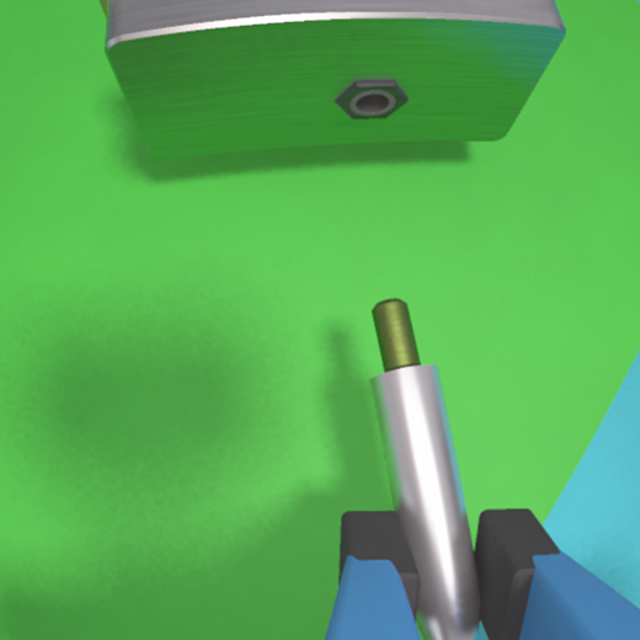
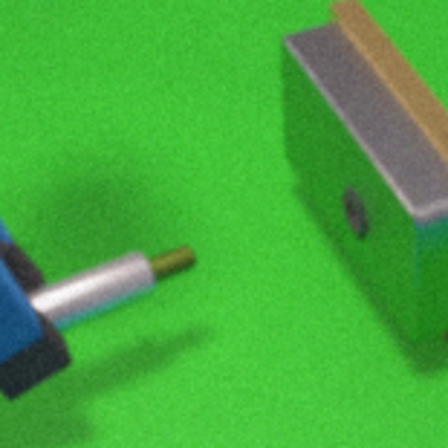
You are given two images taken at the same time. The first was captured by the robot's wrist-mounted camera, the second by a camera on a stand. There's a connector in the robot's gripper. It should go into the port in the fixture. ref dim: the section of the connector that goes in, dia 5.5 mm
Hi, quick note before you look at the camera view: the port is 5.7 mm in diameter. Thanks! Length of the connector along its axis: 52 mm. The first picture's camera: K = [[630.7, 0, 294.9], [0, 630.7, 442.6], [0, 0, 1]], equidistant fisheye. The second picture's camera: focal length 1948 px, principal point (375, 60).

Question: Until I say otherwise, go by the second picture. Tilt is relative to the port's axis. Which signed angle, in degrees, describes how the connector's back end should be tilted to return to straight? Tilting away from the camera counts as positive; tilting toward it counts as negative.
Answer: +4°
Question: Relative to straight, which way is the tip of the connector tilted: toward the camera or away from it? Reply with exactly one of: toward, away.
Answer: away
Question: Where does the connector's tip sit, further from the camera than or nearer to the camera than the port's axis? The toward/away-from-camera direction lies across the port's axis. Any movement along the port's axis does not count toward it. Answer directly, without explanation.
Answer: Further
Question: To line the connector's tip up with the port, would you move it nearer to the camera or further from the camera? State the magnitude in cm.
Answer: Nearer, 0.11 cm
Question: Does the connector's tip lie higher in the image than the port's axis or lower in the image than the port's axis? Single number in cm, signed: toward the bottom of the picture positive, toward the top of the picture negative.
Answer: -0.22
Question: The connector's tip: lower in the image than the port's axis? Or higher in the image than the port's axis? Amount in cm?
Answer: Higher, 0.22 cm
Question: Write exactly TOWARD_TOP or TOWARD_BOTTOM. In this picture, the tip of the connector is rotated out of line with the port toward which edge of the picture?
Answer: TOWARD_TOP
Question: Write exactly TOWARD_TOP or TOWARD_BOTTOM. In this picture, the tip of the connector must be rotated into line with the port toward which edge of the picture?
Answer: TOWARD_BOTTOM
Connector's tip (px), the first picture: (388, 302)
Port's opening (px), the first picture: (372, 103)
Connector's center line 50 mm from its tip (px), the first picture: (451, 636)
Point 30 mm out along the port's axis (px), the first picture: (397, 265)
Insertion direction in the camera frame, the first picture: [-0.09, -0.99, 0.07]
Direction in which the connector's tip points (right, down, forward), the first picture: [-0.18, -0.98, 0.08]
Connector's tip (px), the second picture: (192, 255)
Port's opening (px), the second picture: (352, 213)
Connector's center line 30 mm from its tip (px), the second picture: (60, 307)
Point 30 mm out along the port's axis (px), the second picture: (223, 256)
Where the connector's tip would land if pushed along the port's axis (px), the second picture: (347, 204)
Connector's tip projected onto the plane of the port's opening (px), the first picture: (359, 101)
